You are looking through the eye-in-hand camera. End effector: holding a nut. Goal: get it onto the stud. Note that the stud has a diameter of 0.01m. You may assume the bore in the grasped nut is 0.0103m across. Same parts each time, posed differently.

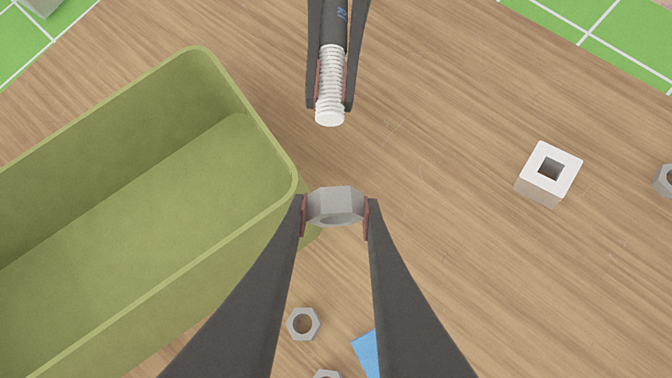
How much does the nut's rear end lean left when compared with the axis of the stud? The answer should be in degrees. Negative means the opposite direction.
-5
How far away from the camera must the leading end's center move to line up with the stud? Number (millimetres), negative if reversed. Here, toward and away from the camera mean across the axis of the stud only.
+0.3
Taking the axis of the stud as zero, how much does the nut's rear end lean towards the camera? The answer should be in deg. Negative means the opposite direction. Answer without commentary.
-1
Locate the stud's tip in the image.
(329, 120)

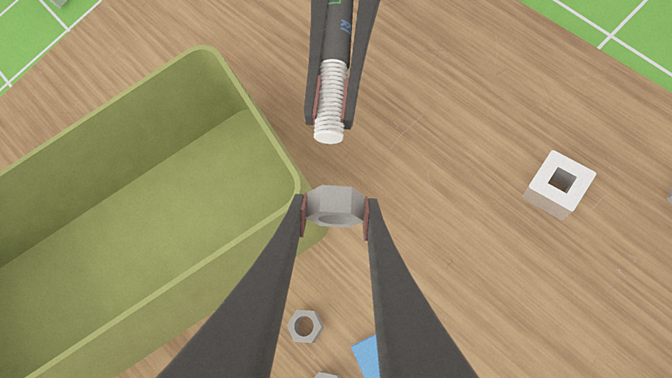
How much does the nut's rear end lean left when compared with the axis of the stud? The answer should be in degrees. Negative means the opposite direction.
0
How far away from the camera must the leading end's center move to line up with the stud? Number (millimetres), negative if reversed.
+0.6
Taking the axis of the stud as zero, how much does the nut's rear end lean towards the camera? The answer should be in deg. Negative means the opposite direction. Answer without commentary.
+3
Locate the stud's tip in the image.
(328, 138)

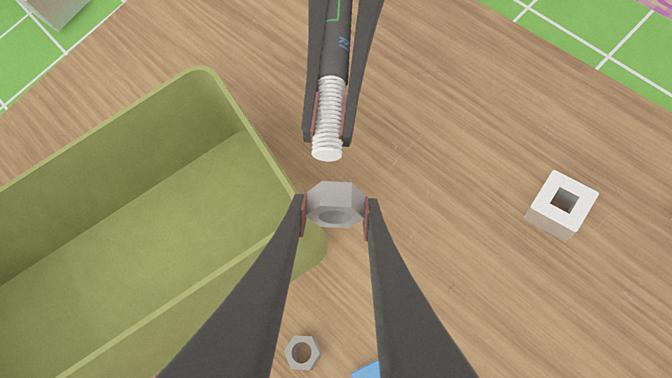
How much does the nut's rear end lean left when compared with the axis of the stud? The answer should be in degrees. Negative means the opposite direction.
0
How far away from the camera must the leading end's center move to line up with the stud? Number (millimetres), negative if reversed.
-2.6
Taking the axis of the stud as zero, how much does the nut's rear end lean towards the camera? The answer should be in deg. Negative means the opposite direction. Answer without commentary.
+7
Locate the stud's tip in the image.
(326, 155)

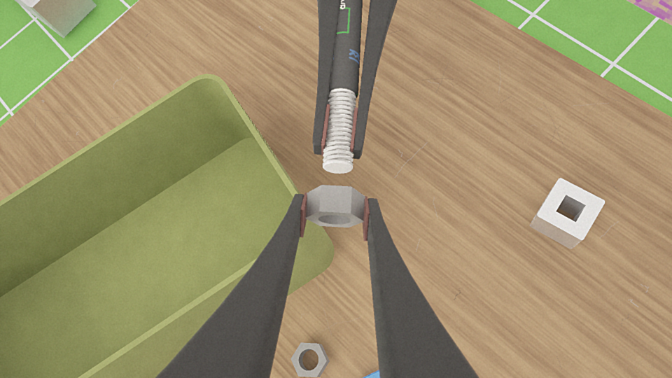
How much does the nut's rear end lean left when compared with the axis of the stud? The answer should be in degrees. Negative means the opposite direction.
0
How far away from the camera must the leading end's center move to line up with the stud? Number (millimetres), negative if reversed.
0.0
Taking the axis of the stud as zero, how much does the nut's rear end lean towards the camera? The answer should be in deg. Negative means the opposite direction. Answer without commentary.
0
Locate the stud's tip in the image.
(337, 168)

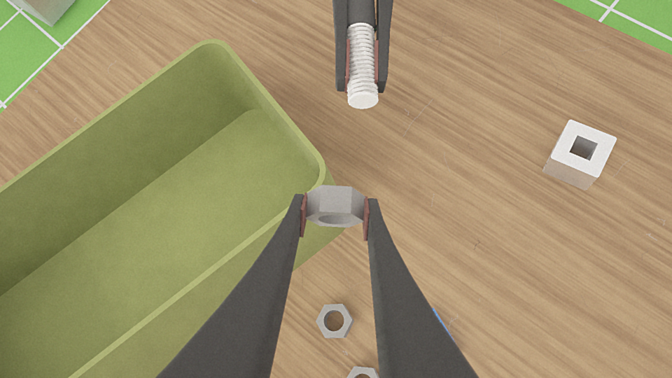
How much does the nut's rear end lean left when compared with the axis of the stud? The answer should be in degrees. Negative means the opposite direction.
+5
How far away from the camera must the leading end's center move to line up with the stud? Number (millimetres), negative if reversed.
-8.4
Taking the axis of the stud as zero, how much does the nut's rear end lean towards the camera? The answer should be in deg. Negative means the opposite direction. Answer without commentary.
0
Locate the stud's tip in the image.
(363, 101)

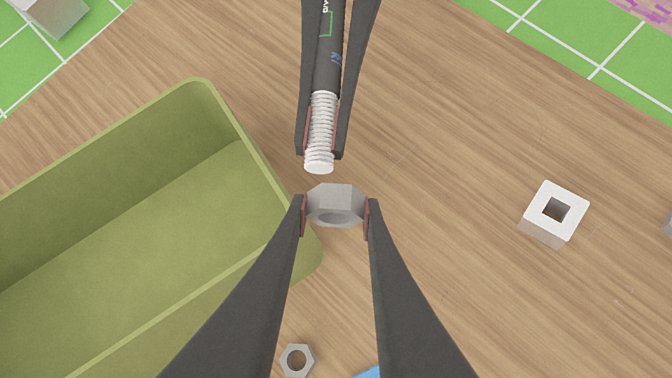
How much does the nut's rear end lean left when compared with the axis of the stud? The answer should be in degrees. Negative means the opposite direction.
+1
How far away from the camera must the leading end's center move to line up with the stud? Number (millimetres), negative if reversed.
+2.0
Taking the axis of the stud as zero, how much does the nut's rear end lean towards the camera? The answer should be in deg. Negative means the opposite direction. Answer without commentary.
+4
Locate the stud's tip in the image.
(318, 169)

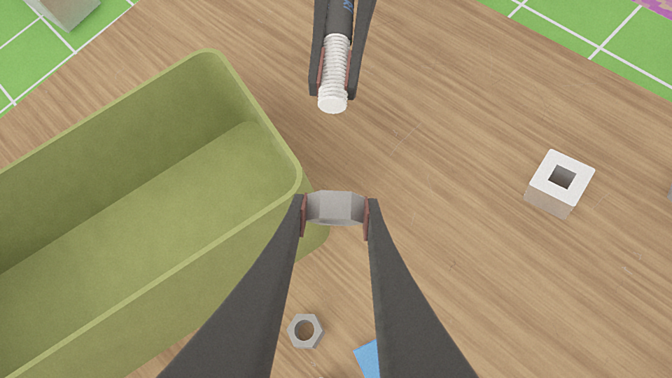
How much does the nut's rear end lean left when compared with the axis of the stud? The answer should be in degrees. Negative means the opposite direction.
-1
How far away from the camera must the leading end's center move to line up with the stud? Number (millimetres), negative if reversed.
-3.5
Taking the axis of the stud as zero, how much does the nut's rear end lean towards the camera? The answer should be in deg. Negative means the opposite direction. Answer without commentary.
-12
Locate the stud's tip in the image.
(332, 106)

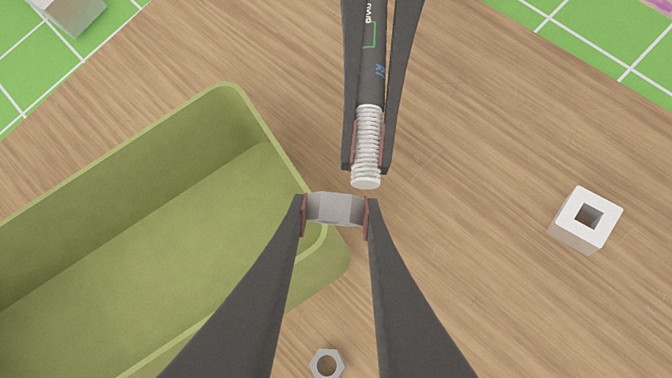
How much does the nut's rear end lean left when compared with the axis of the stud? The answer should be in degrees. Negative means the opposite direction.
+3
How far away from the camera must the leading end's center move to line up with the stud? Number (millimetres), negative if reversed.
+2.8
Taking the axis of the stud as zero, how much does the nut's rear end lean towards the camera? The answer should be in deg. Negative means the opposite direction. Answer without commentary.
-10
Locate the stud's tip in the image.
(365, 184)
